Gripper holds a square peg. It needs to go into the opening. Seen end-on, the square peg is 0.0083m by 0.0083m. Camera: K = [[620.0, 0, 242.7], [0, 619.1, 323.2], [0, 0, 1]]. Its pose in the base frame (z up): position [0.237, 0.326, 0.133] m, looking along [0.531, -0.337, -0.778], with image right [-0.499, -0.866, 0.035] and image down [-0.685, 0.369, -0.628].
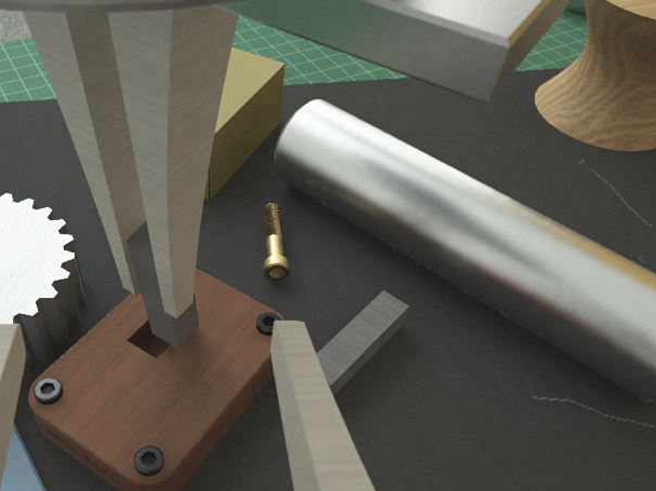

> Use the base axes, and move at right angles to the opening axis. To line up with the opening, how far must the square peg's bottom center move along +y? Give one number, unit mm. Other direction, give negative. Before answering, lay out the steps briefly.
Move right ≈ -5.5 mm, along [-0.36, -0.93, 0.00]
Move to the far side ≈ -1.1 mm, along [0.93, -0.36, 0.00]
y: -5.5 × -0.93 + -1.1 × -0.36 = 5.5 mm
Answer: 5.5

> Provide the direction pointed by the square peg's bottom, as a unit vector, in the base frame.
[0.05, -0.10, -0.99]

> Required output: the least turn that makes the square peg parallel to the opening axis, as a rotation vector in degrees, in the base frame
[6, 3, 0]

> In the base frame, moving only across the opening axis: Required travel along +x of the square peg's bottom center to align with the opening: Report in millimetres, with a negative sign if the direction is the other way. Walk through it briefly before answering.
Move right ≈ -5.5 mm, along [-0.36, -0.93, 0.00]
Move to the far side ≈ -1.1 mm, along [0.93, -0.36, 0.00]
x: -5.5 × -0.36 + -1.1 × 0.93 = 1.0 mm
Answer: 1.0

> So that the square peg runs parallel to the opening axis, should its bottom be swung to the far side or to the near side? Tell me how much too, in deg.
5 deg to the near side

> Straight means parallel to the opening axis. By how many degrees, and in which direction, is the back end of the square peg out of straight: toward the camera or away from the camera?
5°, toward the camera

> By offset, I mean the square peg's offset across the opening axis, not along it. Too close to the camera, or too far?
Too far.

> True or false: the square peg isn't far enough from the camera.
False

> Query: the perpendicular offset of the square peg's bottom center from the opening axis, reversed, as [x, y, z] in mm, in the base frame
[0.9, 5.6, 0.0]

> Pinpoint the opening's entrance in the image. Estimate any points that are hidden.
[154, 337]

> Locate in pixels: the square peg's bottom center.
[176, 329]

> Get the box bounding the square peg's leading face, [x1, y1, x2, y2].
[152, 310, 199, 349]

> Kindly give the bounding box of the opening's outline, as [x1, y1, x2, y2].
[126, 316, 181, 358]

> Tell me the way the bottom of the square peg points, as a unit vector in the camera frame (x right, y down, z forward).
[0.03, 0.55, 0.84]

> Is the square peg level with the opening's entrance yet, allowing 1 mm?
Yes

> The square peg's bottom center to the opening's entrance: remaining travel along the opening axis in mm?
0.7 mm

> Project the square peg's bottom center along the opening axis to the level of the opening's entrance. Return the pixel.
[176, 331]

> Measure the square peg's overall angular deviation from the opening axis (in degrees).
7
